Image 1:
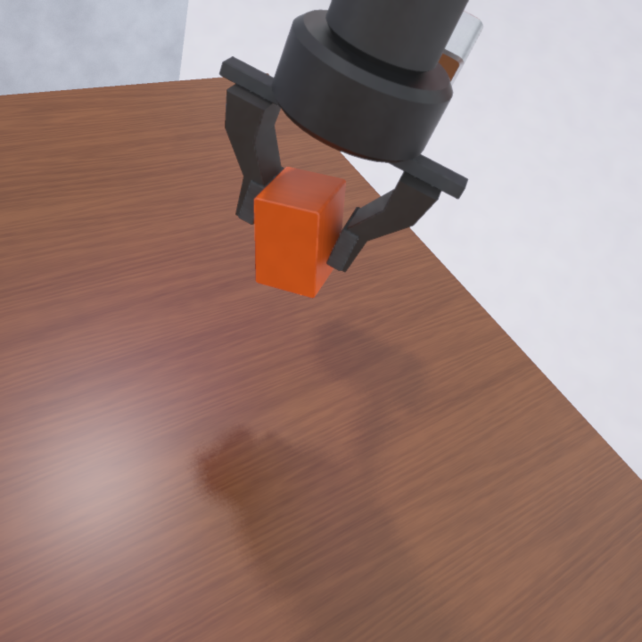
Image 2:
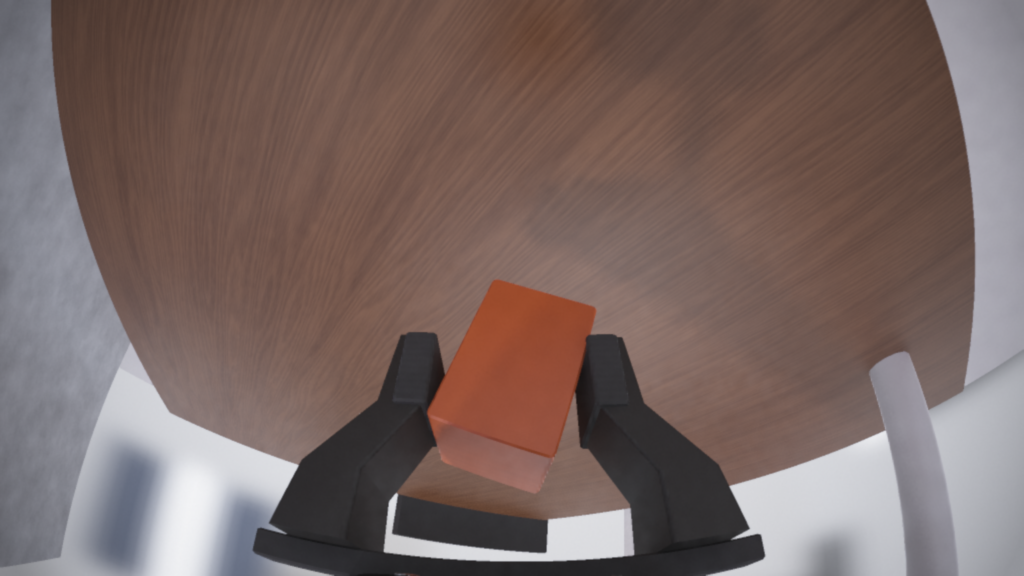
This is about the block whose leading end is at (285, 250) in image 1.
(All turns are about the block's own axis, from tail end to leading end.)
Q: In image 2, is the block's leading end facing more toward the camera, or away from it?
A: Away
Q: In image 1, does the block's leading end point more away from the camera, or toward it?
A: Toward
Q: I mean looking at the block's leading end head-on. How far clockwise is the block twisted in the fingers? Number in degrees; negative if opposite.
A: -18
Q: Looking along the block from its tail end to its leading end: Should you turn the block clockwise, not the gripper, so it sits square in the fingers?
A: No
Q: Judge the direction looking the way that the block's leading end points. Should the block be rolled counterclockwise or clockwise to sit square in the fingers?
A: Counterclockwise
